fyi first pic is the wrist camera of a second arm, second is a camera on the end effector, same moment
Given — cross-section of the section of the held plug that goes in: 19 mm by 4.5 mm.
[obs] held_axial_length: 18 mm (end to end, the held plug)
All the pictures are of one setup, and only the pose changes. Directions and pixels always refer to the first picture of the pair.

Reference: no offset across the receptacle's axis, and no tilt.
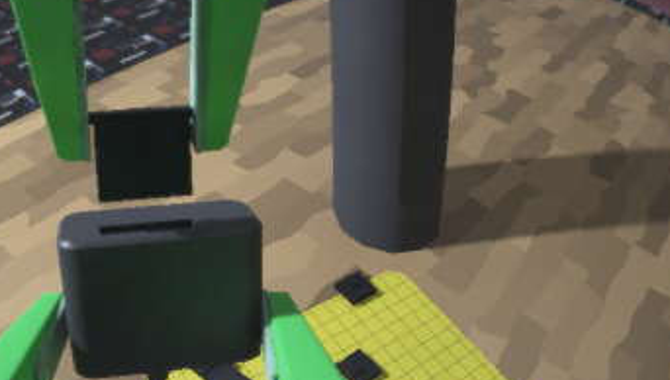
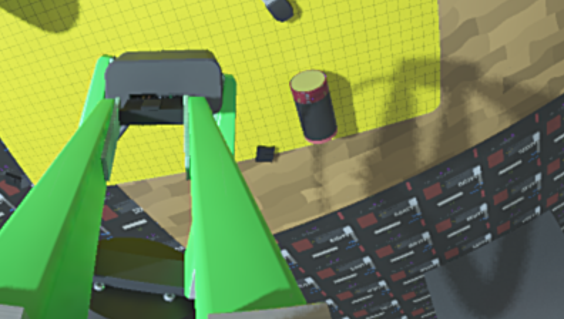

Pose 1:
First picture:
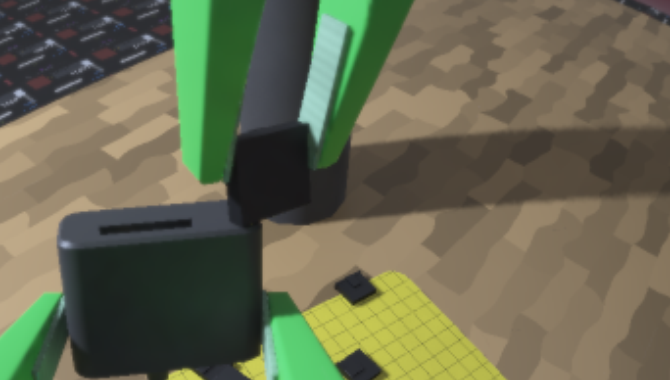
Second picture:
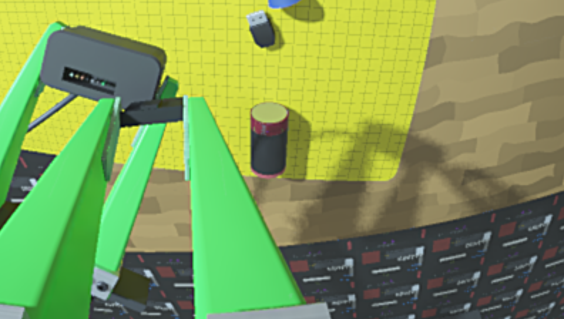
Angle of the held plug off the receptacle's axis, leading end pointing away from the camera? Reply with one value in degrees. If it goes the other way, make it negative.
1

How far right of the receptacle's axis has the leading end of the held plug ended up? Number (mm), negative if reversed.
26

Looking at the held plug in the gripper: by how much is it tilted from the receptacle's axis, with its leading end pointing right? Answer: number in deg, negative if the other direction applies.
5

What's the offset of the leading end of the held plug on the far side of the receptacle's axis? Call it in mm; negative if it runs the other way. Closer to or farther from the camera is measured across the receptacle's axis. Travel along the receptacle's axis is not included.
4

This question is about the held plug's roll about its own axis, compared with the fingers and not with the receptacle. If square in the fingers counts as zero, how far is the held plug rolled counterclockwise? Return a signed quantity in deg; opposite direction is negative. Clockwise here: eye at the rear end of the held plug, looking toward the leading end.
6

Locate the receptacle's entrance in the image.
(146, 226)

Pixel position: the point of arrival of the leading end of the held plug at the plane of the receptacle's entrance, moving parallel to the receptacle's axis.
(271, 217)

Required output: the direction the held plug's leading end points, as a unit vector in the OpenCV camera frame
[0.10, 0.93, 0.34]

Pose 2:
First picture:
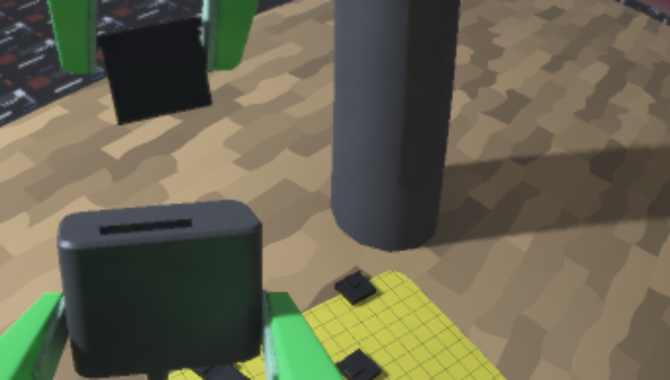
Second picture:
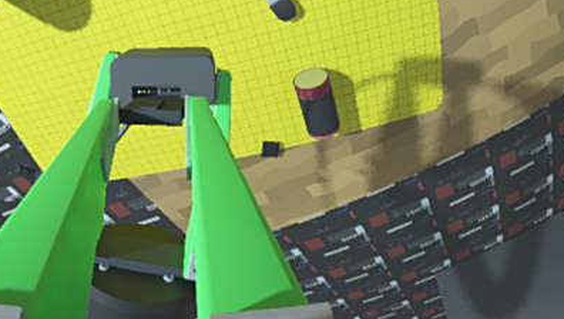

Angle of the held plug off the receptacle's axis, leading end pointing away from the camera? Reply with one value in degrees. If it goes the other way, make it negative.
1

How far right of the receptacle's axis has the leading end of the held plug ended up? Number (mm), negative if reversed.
5

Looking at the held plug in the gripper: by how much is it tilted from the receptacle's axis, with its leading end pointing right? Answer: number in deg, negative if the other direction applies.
9

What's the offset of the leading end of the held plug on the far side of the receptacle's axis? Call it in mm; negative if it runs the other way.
1

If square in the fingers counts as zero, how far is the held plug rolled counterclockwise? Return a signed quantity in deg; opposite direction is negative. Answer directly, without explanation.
0

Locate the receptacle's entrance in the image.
(146, 226)

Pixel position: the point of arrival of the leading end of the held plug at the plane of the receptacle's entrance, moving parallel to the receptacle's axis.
(169, 223)

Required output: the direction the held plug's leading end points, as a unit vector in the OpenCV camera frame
[0.17, 0.92, 0.36]

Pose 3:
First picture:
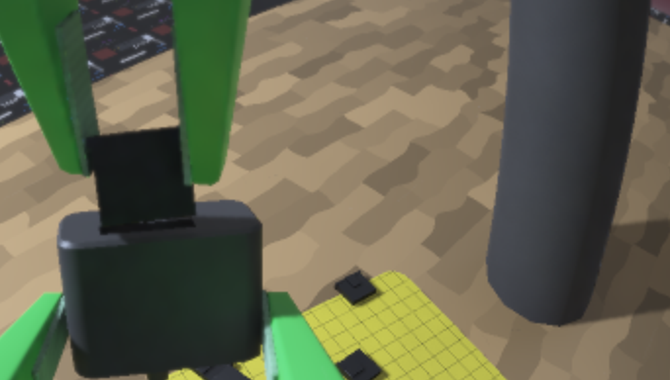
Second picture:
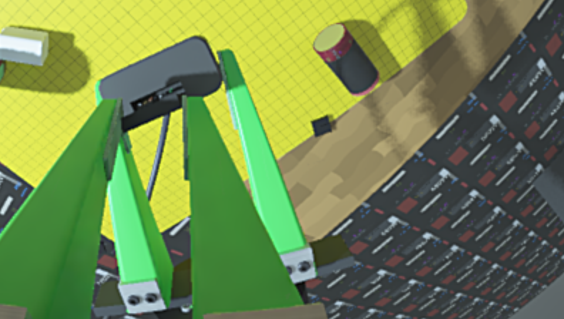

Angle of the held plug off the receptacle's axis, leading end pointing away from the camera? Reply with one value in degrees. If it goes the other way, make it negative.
-7

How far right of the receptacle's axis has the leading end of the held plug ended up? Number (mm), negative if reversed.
0

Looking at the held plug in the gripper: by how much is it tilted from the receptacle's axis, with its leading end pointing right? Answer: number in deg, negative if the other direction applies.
3

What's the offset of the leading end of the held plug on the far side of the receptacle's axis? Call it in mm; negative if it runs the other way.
-4

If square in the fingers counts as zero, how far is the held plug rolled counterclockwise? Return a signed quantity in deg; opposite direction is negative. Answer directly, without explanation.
22

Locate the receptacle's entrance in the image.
(146, 226)

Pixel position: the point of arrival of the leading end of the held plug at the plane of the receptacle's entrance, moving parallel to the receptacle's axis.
(149, 232)

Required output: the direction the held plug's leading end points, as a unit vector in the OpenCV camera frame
[0.09, 0.97, 0.22]

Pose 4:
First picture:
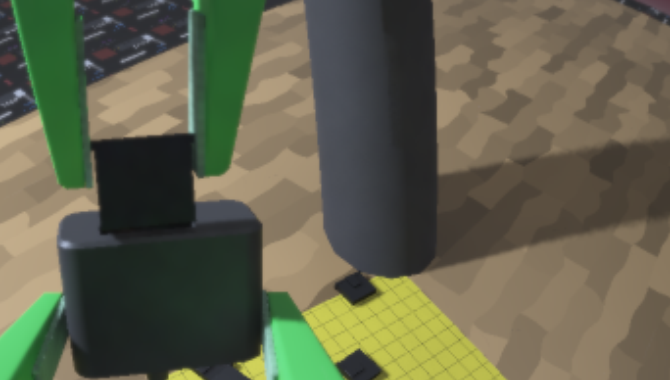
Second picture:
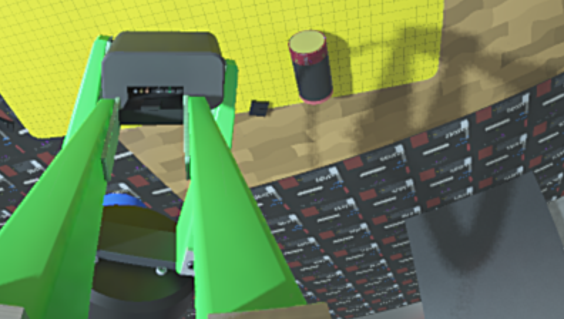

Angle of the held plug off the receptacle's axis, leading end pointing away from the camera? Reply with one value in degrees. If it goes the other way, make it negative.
-10

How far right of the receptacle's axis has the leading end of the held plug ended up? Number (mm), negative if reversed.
0

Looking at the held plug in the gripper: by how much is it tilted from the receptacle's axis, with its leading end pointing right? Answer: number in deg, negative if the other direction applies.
1

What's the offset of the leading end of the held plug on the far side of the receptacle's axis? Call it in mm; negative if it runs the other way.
-4

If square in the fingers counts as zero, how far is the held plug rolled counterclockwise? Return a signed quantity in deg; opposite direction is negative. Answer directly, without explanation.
0

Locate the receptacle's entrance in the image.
(146, 226)

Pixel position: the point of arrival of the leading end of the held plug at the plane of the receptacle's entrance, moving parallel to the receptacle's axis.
(148, 232)

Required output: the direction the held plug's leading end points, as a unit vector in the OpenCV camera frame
[0.06, 0.98, 0.17]
